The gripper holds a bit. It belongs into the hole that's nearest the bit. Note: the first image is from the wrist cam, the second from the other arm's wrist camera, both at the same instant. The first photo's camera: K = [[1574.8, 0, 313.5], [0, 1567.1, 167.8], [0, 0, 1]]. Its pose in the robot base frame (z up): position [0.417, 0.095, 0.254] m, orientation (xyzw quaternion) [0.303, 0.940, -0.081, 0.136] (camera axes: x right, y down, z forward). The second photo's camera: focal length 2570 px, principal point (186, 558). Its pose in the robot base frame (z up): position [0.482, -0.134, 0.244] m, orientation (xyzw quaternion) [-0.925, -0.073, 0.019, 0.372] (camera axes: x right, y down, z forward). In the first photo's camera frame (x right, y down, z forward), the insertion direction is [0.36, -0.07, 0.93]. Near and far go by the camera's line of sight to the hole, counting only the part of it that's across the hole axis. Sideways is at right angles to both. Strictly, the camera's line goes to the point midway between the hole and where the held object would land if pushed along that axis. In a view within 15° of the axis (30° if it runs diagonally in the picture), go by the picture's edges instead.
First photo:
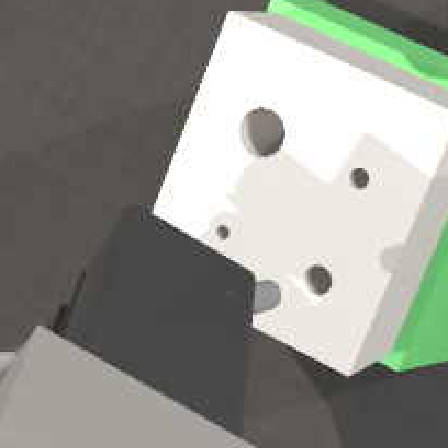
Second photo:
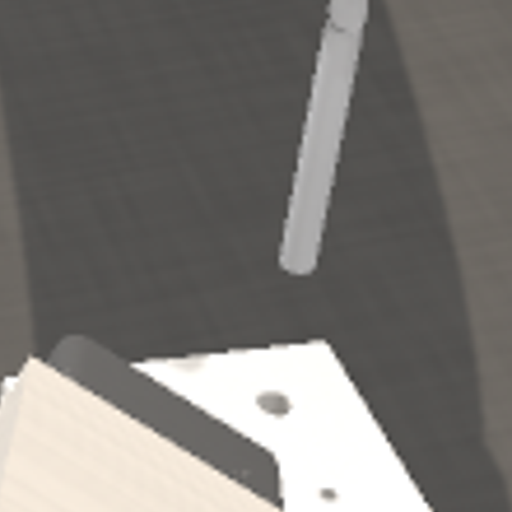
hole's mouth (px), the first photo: (317, 280)
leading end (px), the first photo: (268, 294)
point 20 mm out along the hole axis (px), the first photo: (253, 304)
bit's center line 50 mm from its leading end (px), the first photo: (44, 357)
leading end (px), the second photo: (296, 265)
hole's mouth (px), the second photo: (275, 403)
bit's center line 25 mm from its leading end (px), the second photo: (340, 48)
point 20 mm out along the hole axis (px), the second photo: (313, 246)
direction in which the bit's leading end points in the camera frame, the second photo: [-0.13, 0.71, 0.69]
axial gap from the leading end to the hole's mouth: 17.6 mm
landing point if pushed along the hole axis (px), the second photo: (264, 401)
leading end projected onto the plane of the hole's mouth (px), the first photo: (323, 274)

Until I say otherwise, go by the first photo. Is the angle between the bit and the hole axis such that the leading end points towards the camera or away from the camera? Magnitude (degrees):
away, 1 deg

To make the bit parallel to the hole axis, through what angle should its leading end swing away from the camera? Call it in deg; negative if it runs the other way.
-1

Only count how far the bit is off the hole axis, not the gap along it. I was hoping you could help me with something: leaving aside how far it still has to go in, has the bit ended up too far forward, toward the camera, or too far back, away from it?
forward

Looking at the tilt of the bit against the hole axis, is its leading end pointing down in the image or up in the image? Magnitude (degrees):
down, 2 deg

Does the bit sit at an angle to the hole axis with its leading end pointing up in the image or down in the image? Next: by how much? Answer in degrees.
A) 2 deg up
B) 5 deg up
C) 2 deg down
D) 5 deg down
C
